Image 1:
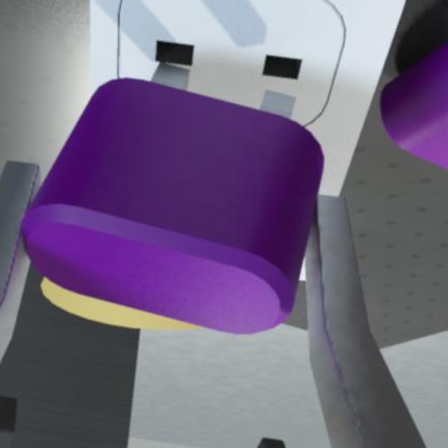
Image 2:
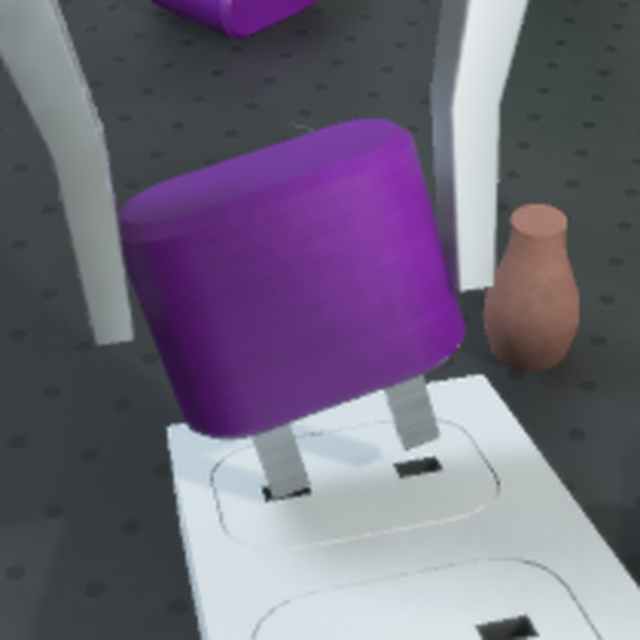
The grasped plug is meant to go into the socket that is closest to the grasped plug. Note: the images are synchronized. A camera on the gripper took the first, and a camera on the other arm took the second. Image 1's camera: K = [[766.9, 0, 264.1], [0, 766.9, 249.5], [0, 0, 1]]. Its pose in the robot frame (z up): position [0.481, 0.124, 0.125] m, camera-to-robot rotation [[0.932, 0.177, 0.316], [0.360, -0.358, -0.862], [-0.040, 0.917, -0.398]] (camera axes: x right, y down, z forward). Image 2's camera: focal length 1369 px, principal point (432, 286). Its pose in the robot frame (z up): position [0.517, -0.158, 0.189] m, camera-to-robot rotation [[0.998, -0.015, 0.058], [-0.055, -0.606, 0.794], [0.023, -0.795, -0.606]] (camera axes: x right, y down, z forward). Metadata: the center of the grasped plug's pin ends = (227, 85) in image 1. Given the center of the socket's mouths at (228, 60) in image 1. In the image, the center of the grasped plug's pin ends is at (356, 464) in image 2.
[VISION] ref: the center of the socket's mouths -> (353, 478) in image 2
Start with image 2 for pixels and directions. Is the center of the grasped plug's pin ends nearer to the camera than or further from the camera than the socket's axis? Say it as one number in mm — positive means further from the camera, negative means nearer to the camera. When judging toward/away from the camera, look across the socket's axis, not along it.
-3
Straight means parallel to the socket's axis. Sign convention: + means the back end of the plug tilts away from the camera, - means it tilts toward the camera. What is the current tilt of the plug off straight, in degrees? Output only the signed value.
-2
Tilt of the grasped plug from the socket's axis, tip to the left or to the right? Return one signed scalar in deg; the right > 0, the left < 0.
12
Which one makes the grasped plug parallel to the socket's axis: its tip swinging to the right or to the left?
Left
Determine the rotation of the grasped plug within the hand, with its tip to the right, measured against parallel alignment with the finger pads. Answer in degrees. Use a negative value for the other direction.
12
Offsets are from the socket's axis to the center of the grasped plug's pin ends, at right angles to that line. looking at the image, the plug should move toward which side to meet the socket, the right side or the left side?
the left side
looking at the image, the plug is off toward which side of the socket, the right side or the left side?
the right side
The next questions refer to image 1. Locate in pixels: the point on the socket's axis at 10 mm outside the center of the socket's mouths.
(227, 92)
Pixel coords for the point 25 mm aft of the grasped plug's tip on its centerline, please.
(195, 168)
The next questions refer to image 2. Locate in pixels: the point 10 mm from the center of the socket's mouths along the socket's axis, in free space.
(348, 424)
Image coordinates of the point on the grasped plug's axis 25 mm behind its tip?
(312, 329)
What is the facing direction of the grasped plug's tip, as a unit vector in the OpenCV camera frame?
[0.25, 0.88, 0.41]
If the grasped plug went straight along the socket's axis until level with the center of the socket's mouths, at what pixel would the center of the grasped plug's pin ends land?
(358, 487)
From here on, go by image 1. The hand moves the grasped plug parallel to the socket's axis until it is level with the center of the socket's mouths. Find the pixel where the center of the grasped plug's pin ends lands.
(227, 72)
